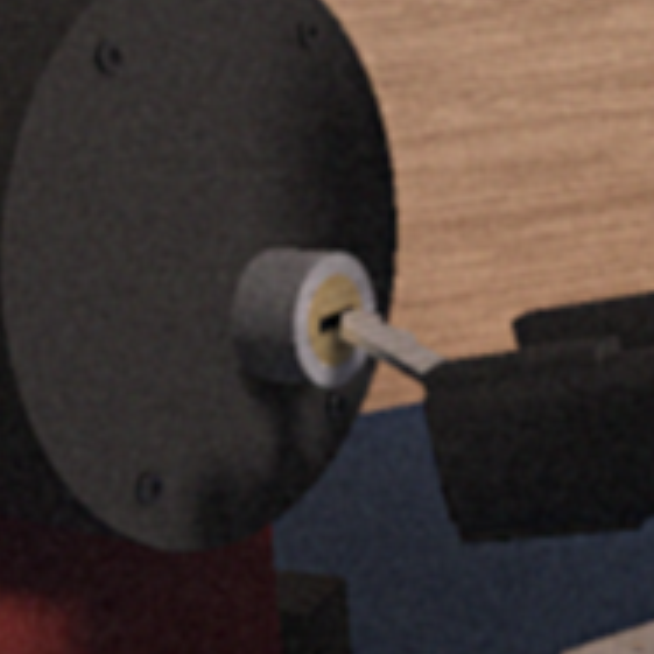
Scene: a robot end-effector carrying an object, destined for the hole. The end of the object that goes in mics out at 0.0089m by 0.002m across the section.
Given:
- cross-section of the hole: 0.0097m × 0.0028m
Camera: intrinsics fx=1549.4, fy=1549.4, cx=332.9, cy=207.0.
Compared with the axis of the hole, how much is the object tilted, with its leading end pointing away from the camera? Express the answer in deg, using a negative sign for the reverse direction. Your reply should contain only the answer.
8

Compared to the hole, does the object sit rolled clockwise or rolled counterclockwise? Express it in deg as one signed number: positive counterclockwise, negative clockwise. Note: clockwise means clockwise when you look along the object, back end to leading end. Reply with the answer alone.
2

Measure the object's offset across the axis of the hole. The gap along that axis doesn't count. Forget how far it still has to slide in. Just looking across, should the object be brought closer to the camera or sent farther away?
closer

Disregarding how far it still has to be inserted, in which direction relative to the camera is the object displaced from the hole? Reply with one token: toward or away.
away

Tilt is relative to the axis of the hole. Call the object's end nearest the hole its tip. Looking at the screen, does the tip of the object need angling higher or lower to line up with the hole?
Lower

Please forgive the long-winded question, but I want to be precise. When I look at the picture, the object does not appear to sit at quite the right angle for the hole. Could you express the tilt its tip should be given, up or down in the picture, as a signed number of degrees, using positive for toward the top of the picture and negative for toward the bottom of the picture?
-19°

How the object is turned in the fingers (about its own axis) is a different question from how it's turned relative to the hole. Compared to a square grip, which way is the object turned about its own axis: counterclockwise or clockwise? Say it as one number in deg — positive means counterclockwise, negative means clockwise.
7
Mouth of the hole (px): (335, 320)
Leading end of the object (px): (349, 317)
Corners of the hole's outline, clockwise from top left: (317, 318), (352, 305), (354, 321), (318, 335)
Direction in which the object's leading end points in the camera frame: [-0.64, -0.34, 0.69]
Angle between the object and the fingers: 34°

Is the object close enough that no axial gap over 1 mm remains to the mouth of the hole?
Yes
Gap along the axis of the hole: 0.7 mm
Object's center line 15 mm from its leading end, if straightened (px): (428, 323)
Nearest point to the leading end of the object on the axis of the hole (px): (339, 320)
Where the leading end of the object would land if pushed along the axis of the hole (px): (346, 316)
